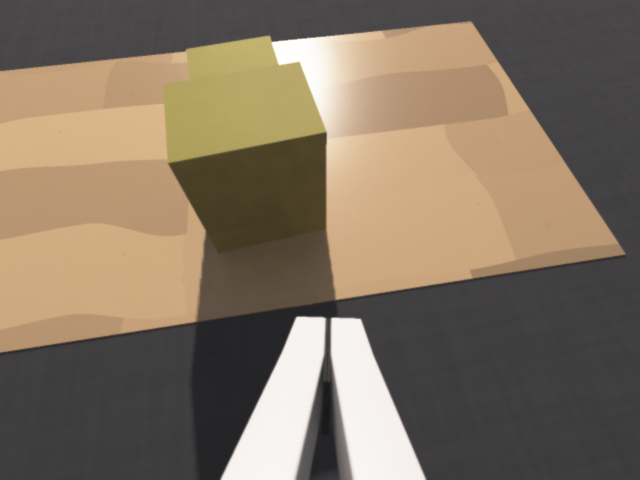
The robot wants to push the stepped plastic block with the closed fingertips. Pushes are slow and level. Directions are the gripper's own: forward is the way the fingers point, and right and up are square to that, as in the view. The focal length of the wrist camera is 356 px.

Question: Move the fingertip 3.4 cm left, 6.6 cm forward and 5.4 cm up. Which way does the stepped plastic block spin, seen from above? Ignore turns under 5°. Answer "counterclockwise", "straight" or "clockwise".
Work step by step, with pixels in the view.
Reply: The push goes from (327, 341) to (253, 134).
In the view, it goes mostly up.
The center of mass is at (249, 137). Projected to the push's height, it's at (240, 100).
The push's line passes through the center of mass.
Pushing up, through the center of mass, slides it with almost no turn.
Answer: straight

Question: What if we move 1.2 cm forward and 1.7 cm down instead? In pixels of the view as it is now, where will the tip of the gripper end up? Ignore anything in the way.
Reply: (327, 360)

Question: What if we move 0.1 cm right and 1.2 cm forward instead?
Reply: (331, 318)

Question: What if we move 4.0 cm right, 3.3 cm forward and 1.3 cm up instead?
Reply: (437, 260)
